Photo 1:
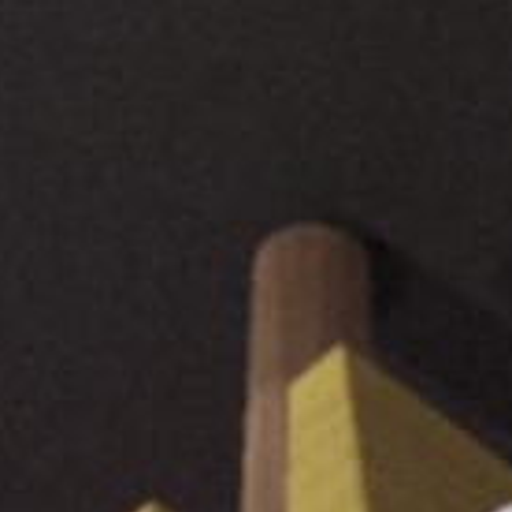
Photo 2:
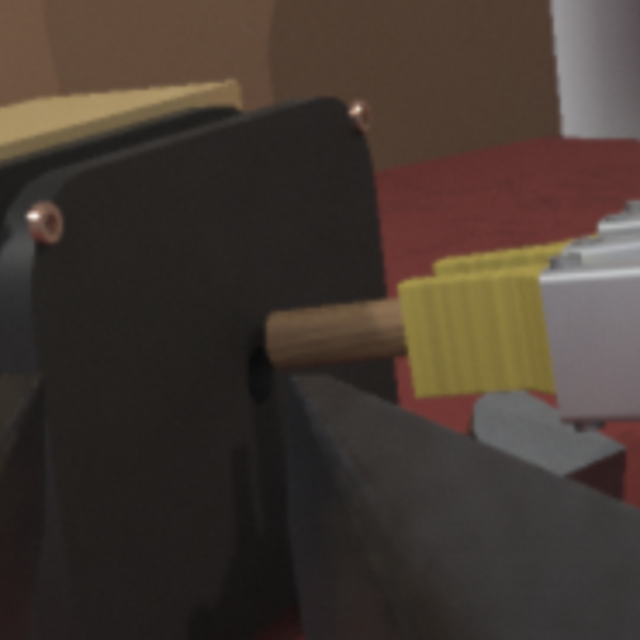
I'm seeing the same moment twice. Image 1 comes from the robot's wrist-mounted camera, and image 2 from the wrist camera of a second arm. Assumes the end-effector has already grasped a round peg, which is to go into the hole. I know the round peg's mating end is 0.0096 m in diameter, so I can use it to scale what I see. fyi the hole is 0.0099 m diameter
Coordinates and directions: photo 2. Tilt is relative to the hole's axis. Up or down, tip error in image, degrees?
Down 5.1°

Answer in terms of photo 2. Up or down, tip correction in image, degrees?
Up 5.1°

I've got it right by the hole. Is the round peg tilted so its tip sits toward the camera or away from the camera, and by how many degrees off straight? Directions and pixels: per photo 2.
Tip toward the camera, 4.6°

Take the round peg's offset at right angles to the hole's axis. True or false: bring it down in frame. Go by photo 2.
True
